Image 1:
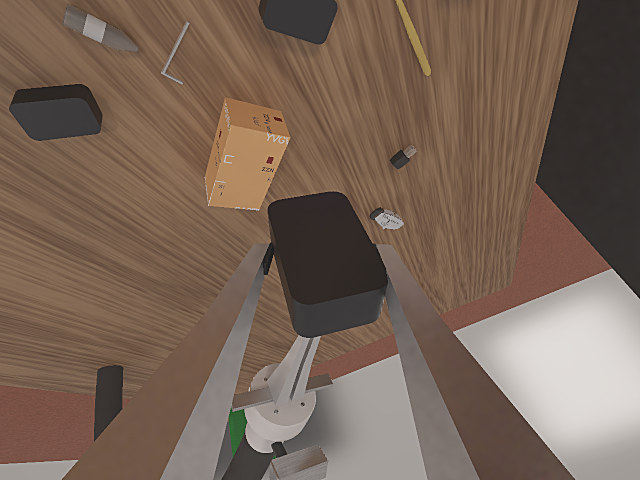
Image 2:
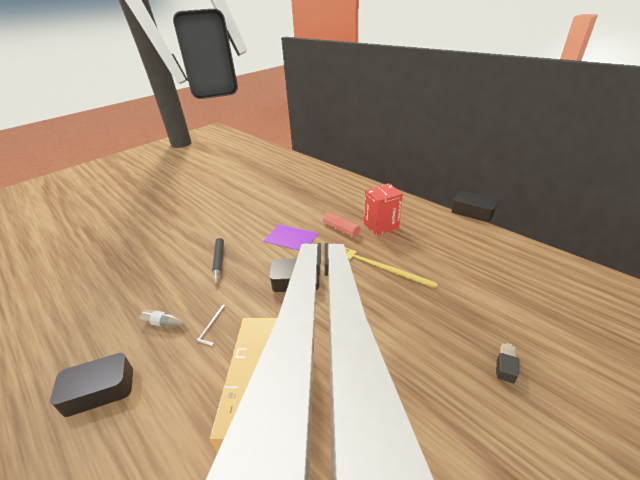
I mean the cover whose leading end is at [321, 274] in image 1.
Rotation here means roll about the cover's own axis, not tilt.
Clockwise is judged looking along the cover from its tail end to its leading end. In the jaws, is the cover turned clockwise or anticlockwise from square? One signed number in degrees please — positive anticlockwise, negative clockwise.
+16.7

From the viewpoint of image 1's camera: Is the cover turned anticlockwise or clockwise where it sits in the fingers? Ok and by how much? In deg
anticlockwise, 16.7°
